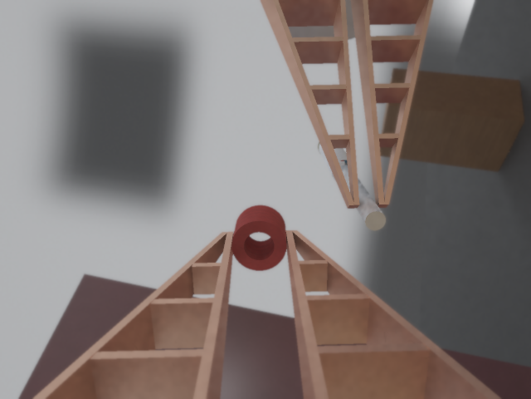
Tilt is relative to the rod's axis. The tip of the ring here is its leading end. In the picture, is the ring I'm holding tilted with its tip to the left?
No

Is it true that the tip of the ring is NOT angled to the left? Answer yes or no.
yes

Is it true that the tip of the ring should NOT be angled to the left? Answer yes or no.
no

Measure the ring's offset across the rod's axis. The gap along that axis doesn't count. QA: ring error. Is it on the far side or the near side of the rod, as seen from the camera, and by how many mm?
Near side, 12 mm

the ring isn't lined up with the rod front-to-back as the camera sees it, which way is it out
forward, toward the camera

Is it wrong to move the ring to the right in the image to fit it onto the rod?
No

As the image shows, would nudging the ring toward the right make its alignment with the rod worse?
No
